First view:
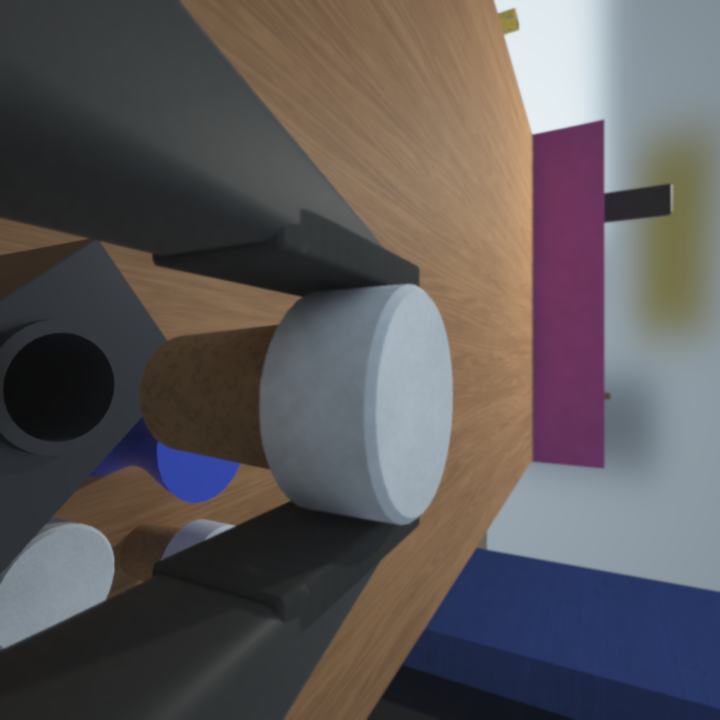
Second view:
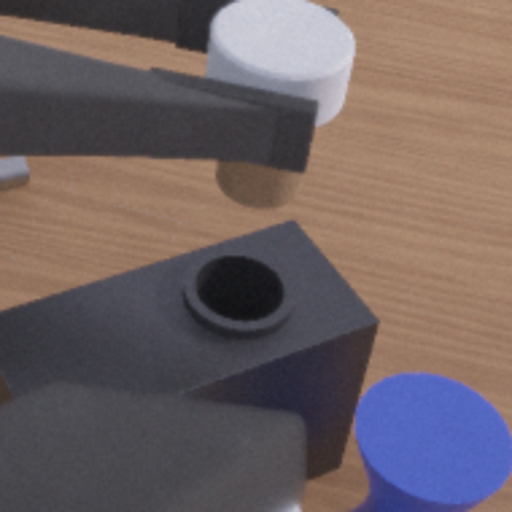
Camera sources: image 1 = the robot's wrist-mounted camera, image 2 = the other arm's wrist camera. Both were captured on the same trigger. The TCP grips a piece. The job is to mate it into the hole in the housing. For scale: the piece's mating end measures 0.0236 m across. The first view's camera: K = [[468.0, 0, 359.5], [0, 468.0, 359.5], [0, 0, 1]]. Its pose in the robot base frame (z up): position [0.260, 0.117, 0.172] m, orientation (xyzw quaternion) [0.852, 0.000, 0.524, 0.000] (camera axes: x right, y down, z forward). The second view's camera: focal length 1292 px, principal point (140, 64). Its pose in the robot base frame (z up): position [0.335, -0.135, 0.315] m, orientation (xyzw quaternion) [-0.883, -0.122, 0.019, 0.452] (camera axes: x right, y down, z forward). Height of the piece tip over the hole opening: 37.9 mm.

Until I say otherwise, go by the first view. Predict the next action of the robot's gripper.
It's lined up and straight, so slide it straight in.
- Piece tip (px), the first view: (189, 392)
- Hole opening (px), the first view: (64, 386)
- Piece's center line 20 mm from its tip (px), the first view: (278, 396)
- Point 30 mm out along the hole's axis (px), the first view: (159, 391)
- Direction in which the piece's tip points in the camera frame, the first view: [-0.89, 0.00, 0.45]
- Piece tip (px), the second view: (257, 180)
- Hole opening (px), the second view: (239, 287)
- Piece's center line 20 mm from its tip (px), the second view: (268, 117)
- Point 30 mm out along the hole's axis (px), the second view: (254, 204)
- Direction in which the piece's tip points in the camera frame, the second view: [-0.08, 0.80, 0.59]
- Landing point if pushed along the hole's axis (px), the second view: (239, 287)
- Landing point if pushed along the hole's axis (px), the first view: (64, 386)
